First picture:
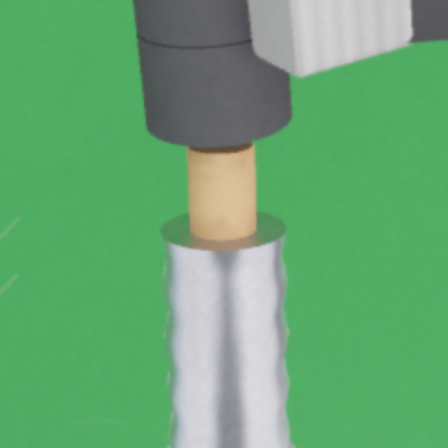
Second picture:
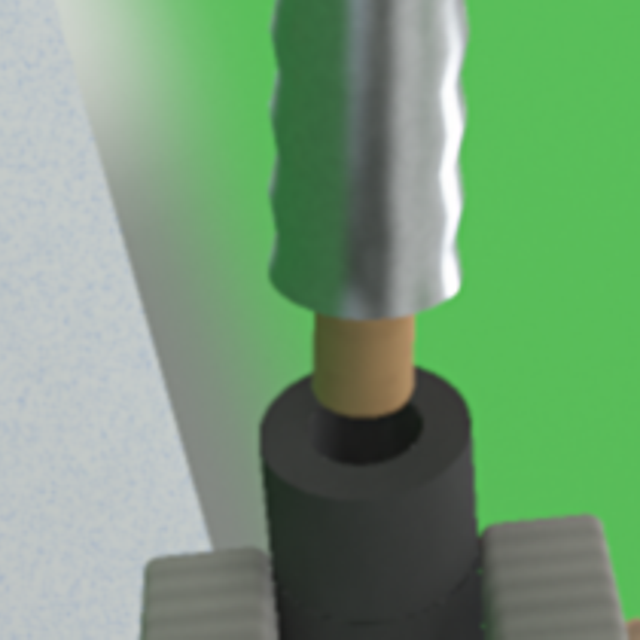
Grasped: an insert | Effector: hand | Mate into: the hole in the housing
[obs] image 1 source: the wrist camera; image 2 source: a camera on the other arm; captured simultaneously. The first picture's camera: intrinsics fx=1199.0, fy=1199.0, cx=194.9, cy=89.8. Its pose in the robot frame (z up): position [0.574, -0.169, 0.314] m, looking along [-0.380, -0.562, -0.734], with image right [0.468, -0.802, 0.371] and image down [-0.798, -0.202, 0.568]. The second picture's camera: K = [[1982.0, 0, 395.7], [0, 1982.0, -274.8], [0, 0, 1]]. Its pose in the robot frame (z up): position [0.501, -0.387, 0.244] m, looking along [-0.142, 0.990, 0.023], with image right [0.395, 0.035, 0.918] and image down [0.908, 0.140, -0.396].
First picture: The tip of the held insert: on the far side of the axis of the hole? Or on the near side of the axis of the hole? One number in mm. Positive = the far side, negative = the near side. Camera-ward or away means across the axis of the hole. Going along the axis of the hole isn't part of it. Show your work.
The first picture: tip at [220, 145], hole at [219, 118]
The second picture: tip at [362, 389], hole at [365, 426]
Let g be the gap along the axis, d the offset away from the first picture's camera, and s the offset to the right in the first picture
s ≈ -0.1 mm
In the first picture it looks 2.8 mm out along the axis: 0.93 g - 0.37 d = 2.8
In the second picture it looks 0.0 mm across the axis (right is positive): -0.9 d + 0.44 s = 0.0
Solving: g = 3.0 mm, d = 0.0 mm
So: 0.0
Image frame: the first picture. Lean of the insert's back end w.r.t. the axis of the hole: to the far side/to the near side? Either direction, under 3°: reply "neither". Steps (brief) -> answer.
Tip at [220, 145]
30 mm back along its center line: [228, 409]
If it were straight, that would be at [241, 390]
The difference has a component of 19.5 px to the near side
At about 5.27 px/mm, that's 19.5 / 5.27 = 3.7 mm
Its back end leans asin(3.7 / 30) = 7° that way, so its tip points to the far side
So: Near side
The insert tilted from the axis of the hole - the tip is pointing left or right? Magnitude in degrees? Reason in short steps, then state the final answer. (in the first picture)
Tip at [220, 145]
30 mm back along its center line: [228, 409]
If it were straight, that would be at [241, 390]
The difference has a component of 14.2 px left
At about 9.0 px/mm, that's 14.2 / 9.0 = 1.6 mm
Its back end leans asin(1.6 / 30) = 3° that way, so its tip points right
So: Right, 3°
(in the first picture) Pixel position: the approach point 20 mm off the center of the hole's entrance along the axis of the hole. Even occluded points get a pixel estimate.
[233, 288]
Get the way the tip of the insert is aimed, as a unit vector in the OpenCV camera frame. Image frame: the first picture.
[-0.03, -0.97, -0.22]
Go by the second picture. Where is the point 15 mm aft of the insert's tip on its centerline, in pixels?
[366, 192]
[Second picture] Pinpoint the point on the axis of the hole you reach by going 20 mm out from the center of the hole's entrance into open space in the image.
[345, 178]
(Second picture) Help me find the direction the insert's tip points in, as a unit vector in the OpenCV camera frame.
[-0.02, 0.98, 0.22]
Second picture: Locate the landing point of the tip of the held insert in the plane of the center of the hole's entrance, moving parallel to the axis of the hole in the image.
[365, 425]
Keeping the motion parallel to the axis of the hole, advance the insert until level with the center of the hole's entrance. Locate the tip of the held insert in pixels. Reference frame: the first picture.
[218, 118]
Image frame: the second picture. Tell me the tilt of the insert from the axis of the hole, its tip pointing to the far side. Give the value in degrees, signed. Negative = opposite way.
-6
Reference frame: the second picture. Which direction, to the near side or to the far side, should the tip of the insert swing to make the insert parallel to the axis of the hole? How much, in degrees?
Far side, 6°
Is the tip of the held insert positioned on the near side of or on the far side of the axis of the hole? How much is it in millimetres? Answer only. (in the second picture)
Far side, 0.1 mm
